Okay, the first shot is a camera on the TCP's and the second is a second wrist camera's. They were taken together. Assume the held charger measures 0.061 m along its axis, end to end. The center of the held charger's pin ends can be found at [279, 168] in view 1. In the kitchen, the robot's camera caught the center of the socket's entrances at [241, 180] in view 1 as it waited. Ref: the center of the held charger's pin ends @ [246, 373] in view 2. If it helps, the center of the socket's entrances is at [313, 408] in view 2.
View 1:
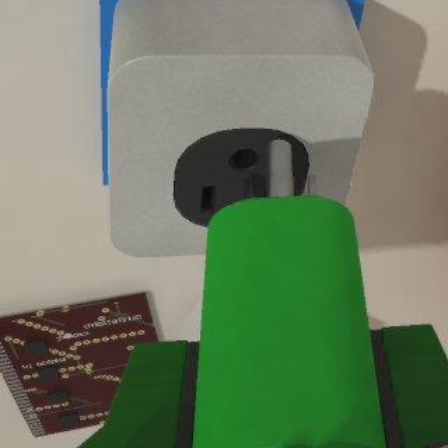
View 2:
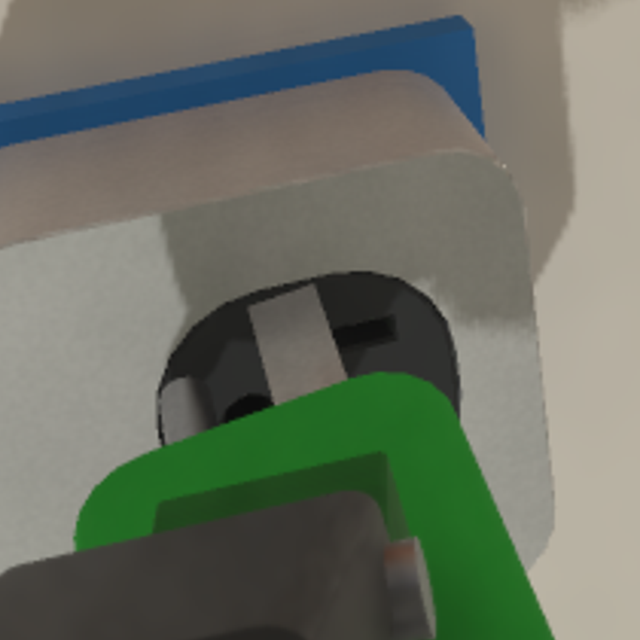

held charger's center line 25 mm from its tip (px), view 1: [283, 281]
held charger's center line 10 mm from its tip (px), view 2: [264, 444]
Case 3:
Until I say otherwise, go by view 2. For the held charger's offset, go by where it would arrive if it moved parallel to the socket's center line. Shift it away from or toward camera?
Away
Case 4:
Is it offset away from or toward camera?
Toward
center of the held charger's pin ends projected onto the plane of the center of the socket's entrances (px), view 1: [277, 159]
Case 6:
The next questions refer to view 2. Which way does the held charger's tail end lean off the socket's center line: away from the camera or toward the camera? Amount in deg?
6° away
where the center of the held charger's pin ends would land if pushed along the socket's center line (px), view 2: [242, 360]
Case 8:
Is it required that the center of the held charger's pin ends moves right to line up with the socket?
yes
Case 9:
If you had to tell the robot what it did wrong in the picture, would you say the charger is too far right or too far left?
I'd say it's too far left.
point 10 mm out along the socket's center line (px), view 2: [334, 467]
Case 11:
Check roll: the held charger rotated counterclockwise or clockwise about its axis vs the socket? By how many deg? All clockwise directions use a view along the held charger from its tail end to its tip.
8° counterclockwise
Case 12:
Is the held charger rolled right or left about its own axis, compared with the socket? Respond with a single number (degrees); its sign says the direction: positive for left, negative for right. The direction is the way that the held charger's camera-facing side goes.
8
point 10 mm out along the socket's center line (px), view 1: [246, 221]
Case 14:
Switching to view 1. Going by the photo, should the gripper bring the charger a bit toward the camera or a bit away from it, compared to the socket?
A bit away from the camera, 4.5 mm.
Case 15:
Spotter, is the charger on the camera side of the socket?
Yes
